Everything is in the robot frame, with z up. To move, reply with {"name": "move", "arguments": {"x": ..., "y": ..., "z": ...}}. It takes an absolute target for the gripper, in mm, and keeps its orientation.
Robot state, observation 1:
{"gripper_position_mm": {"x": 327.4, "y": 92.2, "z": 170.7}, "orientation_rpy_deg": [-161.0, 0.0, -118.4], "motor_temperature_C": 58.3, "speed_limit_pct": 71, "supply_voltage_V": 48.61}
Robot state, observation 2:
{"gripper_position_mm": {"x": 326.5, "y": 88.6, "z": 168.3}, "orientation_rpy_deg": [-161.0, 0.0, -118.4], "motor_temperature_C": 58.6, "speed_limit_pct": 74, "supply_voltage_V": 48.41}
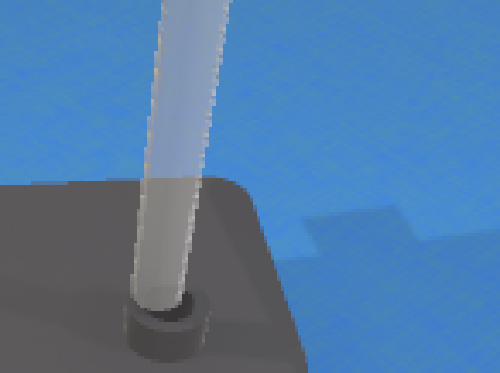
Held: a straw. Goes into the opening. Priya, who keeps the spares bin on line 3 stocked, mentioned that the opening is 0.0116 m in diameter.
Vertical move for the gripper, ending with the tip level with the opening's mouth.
{"name": "move", "arguments": {"x": 326.5, "y": 88.6, "z": 165.0}}
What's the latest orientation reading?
[-161.0, 0.0, -118.4]
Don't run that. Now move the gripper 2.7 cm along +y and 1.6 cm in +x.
{"name": "move", "arguments": {"x": 342.5, "y": 115.6, "z": 168.3}}
